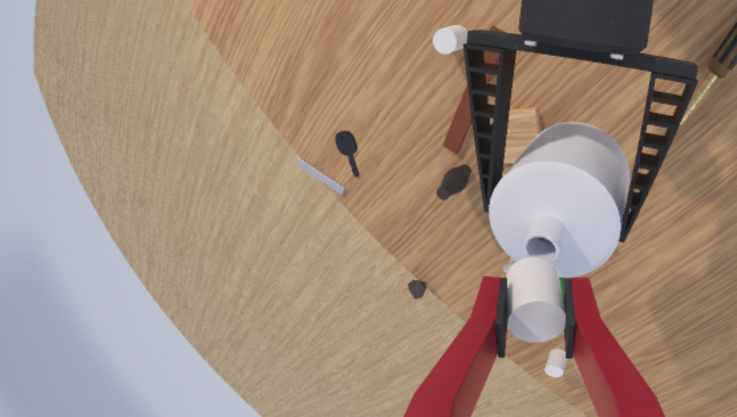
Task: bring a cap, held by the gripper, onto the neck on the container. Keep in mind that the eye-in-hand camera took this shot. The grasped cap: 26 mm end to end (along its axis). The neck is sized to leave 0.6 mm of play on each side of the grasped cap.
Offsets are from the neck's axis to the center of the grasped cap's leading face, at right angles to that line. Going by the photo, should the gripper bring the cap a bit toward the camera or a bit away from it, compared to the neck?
A bit toward the camera, 5 mm.
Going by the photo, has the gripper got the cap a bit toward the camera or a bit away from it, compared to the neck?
A bit away from the camera, 5 mm.
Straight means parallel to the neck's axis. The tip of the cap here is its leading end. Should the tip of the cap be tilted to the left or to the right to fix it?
The tip should be tilted to the right.
